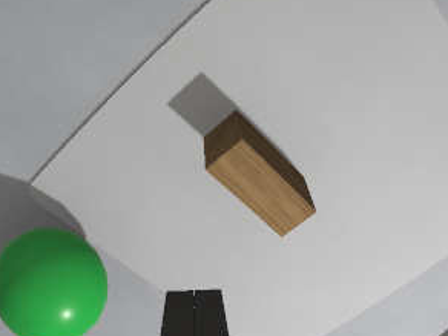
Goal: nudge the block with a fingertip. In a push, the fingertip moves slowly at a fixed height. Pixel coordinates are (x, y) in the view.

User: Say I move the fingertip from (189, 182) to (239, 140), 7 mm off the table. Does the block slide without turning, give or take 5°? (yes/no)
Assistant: no
